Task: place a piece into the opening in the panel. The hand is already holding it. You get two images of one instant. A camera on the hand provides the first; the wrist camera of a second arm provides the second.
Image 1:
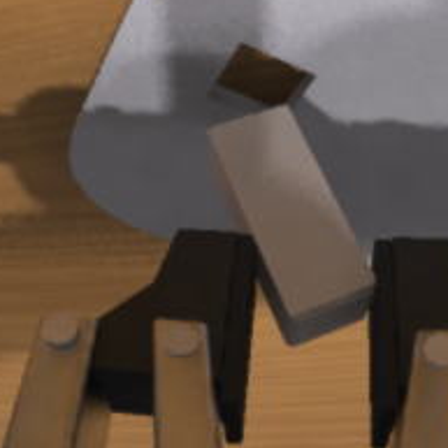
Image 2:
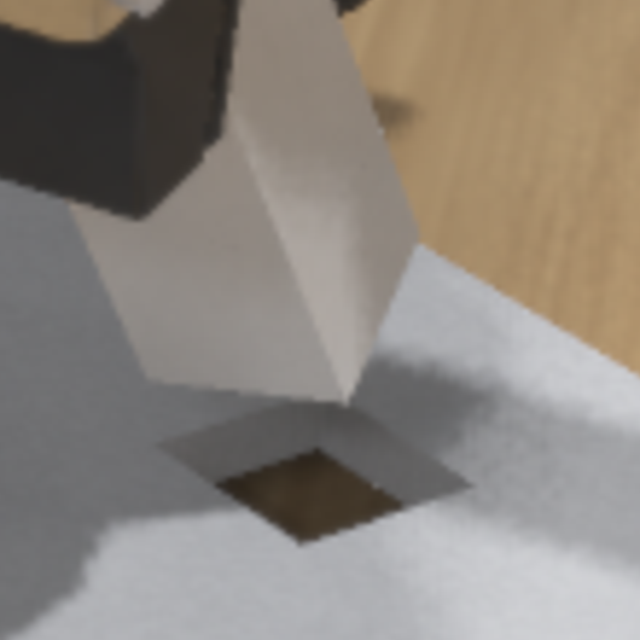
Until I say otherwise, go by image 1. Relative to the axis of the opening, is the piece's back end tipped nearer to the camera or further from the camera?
further
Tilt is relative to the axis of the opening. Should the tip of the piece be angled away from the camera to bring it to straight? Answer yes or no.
yes
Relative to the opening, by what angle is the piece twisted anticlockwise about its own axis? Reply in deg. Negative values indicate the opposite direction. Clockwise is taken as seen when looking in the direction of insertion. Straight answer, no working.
27.3
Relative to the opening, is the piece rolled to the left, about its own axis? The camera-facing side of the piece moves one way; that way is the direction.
yes
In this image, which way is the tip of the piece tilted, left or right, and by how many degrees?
Left, 27.9 degrees
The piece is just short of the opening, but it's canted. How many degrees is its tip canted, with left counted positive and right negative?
+27.9°
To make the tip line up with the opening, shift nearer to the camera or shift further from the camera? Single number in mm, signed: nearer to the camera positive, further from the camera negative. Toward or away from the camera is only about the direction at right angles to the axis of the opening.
3.4
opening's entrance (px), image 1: [260, 86]
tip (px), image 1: [246, 136]
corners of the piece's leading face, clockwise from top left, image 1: [211, 127], [279, 105], [277, 144], [214, 165]
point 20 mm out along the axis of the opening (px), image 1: [247, 177]
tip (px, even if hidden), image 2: [288, 317]
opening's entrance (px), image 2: [314, 464]
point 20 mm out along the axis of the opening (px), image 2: [351, 164]
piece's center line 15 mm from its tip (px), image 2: [218, 148]
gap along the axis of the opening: 8.3 mm
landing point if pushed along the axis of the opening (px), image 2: [273, 439]
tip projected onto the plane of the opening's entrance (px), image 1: [251, 101]
